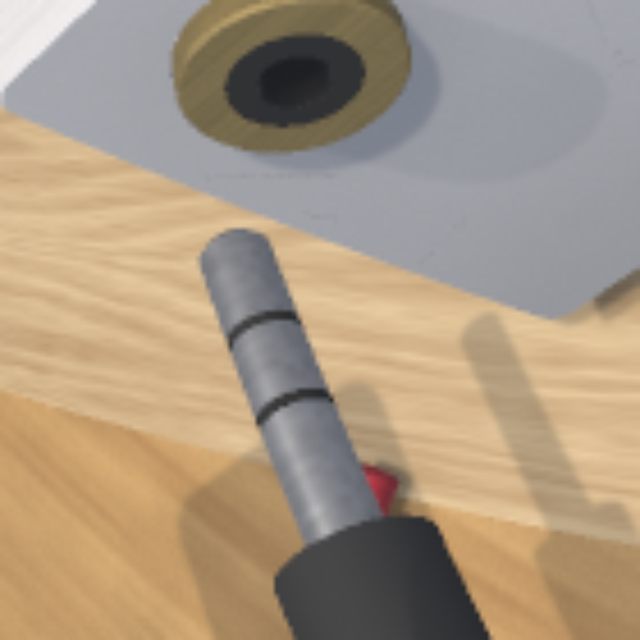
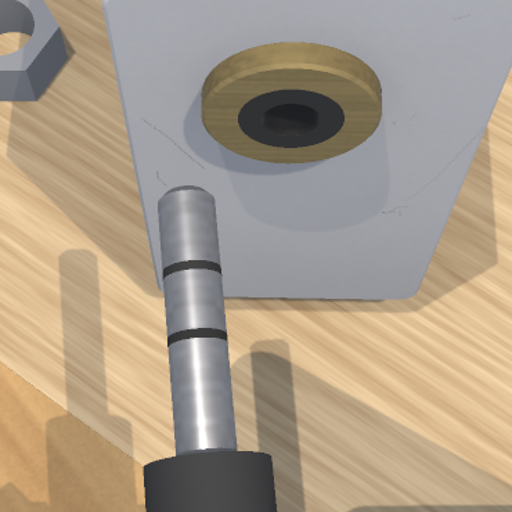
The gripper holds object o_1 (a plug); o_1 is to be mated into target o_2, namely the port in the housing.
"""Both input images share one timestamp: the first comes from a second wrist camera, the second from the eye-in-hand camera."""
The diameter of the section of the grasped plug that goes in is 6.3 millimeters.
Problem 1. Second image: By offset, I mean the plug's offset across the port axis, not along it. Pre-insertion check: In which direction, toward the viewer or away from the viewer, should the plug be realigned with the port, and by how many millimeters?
Toward the viewer, 1 mm

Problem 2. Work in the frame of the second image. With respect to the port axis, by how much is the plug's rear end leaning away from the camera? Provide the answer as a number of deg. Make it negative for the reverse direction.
4

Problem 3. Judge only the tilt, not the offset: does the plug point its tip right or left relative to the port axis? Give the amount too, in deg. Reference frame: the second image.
6° left

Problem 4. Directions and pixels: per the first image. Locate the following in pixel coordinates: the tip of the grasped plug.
(231, 245)

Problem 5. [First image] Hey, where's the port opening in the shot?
(295, 81)

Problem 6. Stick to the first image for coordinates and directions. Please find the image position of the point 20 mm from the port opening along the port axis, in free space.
(342, 285)

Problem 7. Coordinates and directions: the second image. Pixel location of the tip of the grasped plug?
(185, 194)

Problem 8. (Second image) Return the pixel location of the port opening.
(291, 119)

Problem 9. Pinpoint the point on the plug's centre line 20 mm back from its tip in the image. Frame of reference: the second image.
(199, 368)

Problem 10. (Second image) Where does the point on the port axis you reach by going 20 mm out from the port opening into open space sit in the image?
(290, 283)

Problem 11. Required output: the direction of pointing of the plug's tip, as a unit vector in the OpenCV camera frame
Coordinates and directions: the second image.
[-0.09, -0.96, 0.27]

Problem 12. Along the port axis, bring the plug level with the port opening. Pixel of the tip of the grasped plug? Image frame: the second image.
(188, 122)

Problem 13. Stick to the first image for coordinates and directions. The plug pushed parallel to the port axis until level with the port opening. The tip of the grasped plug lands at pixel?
(215, 157)
